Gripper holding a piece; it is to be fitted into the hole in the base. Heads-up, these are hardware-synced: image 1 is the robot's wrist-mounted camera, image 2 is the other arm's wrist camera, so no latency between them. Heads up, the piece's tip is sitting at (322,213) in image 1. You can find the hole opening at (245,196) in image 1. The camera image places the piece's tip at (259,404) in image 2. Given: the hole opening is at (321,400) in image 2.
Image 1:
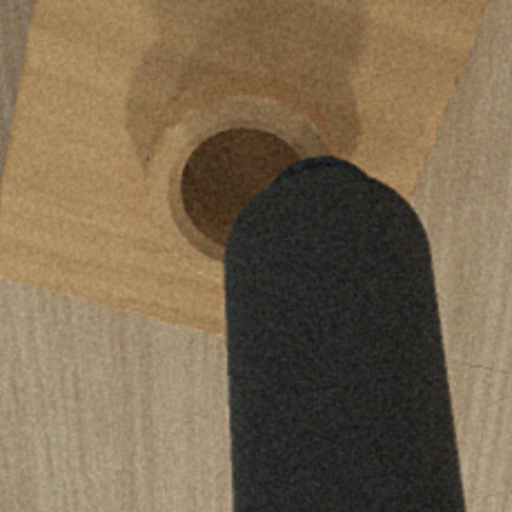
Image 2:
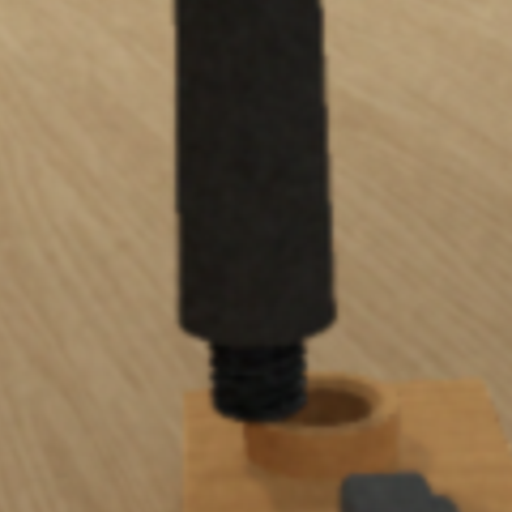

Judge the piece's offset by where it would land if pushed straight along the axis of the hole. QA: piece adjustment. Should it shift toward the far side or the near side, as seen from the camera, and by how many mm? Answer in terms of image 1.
Near side, 3 mm
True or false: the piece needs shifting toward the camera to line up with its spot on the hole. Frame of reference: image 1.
True
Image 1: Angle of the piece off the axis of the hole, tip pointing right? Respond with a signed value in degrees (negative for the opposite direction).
0.0
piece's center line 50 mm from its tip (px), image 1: (342,433)
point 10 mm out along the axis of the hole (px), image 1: (244,231)
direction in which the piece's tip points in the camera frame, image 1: [-0.04, -0.66, 0.75]
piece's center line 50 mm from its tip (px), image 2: (250,96)
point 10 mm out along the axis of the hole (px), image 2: (321,343)
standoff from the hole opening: 0 mm
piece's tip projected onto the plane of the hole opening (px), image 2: (259,405)
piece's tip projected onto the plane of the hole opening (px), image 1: (322,212)
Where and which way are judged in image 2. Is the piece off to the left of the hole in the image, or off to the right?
It's off to the left.
